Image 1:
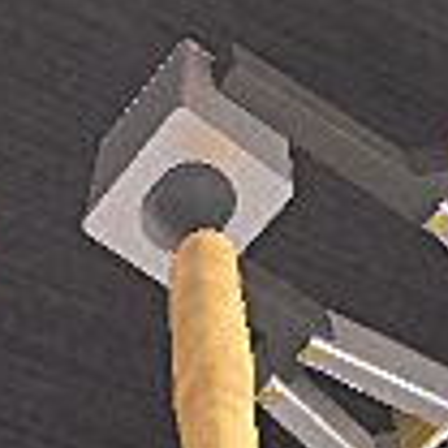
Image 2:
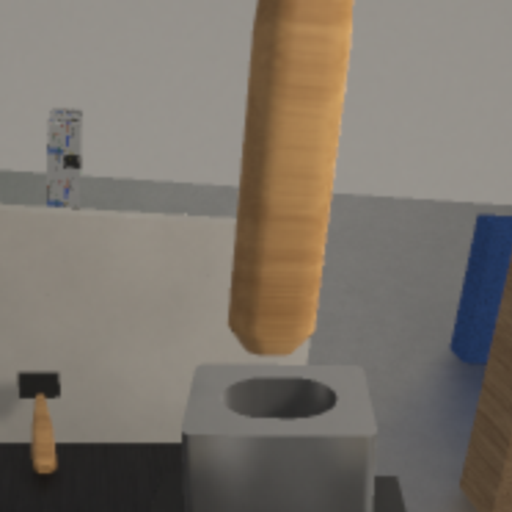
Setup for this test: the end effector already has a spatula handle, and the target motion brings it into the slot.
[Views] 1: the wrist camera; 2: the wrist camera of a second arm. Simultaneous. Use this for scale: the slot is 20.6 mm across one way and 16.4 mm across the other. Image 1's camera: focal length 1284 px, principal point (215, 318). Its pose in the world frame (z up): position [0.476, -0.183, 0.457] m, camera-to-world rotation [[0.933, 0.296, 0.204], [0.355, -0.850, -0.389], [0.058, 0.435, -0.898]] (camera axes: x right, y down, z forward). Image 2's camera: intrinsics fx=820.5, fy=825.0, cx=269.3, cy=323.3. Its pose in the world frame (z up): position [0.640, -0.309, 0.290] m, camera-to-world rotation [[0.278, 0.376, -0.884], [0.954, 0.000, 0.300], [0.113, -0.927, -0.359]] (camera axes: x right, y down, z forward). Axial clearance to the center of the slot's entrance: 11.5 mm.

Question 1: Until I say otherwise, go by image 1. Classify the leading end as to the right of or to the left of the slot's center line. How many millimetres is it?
3.0 mm right
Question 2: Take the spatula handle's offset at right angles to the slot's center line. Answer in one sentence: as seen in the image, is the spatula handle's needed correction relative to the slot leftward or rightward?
Its needed correction is leftward.
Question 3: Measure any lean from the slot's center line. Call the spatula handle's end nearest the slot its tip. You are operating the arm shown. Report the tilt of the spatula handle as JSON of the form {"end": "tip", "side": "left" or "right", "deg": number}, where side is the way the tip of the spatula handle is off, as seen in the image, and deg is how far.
{"end": "tip", "side": "left", "deg": 3}
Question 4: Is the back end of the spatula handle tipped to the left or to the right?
right
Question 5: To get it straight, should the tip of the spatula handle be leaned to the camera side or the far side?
Lean it 4° to the camera side.
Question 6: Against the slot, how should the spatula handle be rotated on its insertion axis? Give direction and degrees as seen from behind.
Clockwise 14°
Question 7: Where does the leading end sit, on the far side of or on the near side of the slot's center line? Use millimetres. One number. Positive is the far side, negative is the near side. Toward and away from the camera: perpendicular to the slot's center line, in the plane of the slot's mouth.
4.3
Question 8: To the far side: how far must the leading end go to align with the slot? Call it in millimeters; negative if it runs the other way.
-4.3
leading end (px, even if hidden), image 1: (200, 257)
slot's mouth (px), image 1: (187, 208)
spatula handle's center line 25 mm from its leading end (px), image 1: (206, 317)
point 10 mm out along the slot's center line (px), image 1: (185, 232)
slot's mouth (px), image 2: (279, 396)
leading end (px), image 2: (268, 348)
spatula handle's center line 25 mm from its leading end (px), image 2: (284, 201)
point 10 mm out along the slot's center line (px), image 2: (279, 345)
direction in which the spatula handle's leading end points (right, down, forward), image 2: [-0.10, 0.93, 0.36]
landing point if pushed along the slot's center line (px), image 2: (268, 409)
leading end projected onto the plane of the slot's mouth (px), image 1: (201, 229)
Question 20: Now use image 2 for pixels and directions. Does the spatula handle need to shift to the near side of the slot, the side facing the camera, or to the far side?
far
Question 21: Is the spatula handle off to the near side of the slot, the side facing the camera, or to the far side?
near
